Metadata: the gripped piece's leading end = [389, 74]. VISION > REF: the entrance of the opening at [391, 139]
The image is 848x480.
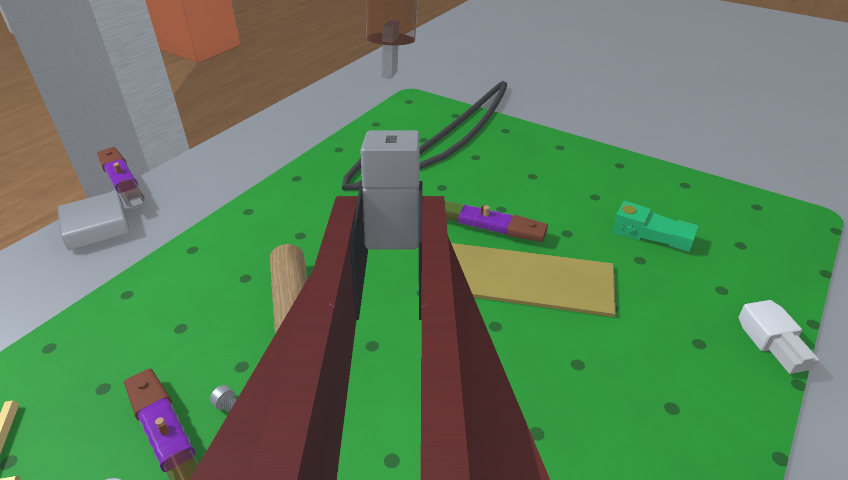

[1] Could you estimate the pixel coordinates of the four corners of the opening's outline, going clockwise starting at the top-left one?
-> [386, 135], [397, 135], [396, 142], [385, 142]
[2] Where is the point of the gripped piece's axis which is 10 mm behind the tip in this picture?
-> [391, 26]
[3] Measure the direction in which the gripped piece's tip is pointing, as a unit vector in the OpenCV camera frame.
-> [-0.06, 0.85, 0.52]
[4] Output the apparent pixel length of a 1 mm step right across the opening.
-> 4.5
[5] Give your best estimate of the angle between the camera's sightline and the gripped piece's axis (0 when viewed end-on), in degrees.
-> 73.7°
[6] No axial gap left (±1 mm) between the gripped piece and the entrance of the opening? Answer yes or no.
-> no
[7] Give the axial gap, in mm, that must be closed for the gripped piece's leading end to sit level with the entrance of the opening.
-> 14.5 mm
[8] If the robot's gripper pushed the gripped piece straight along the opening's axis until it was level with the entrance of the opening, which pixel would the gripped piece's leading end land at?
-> [391, 141]
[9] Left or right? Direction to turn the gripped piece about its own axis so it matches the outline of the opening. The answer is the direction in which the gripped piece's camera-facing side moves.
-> right
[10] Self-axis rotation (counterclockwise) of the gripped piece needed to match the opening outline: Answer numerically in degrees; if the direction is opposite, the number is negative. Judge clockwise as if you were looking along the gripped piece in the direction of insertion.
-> 10.0
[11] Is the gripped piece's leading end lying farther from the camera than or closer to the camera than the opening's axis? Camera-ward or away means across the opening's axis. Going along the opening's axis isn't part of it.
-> closer
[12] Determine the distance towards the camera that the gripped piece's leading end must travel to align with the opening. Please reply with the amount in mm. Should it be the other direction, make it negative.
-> -1.9
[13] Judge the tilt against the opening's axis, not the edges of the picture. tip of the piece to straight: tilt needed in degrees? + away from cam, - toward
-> -7.1°
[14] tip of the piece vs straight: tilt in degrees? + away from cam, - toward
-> +7.1°
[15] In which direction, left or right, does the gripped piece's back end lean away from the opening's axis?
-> right
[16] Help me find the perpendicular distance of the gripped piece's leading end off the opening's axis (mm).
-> 2.0 mm
